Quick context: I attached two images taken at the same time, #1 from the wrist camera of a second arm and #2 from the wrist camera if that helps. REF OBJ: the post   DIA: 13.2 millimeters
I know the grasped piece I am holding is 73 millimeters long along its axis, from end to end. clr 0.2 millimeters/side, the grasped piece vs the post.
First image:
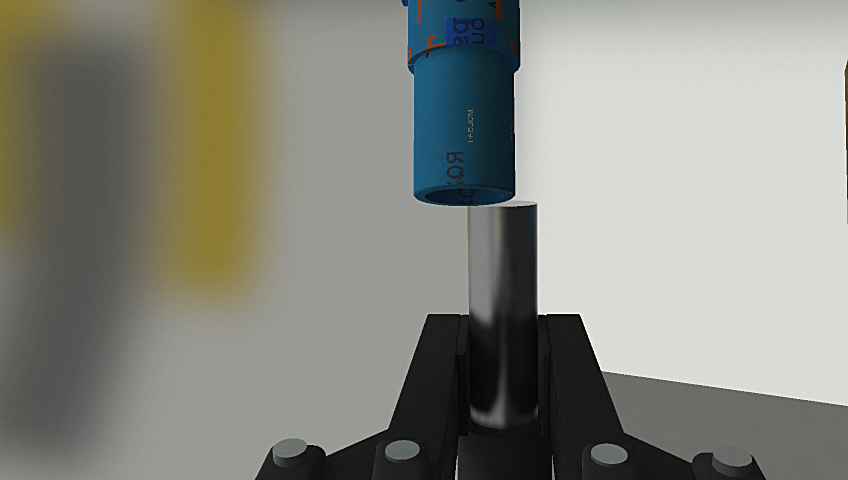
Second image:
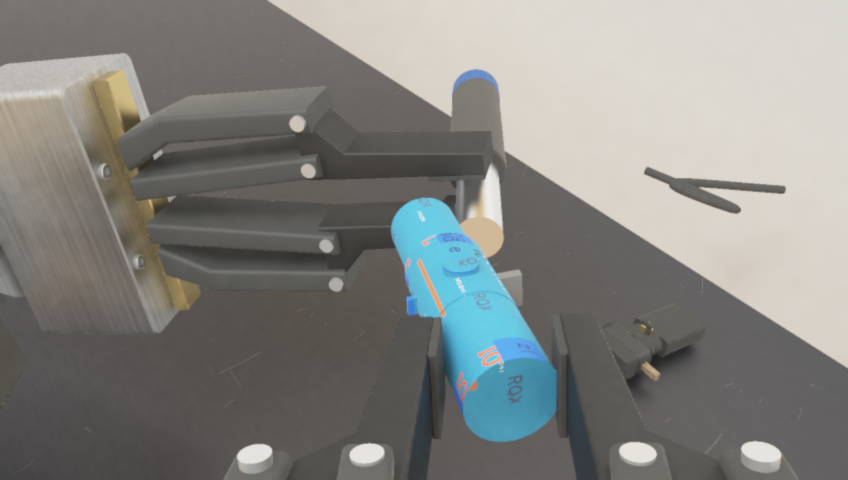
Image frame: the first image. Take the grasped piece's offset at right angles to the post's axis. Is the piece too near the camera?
Yes
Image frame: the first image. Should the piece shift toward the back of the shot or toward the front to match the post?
Toward the back
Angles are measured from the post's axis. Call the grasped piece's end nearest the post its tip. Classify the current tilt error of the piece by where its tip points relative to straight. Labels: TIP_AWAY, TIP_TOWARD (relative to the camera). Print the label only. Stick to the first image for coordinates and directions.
TIP_TOWARD
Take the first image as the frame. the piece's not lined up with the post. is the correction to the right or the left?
to the right
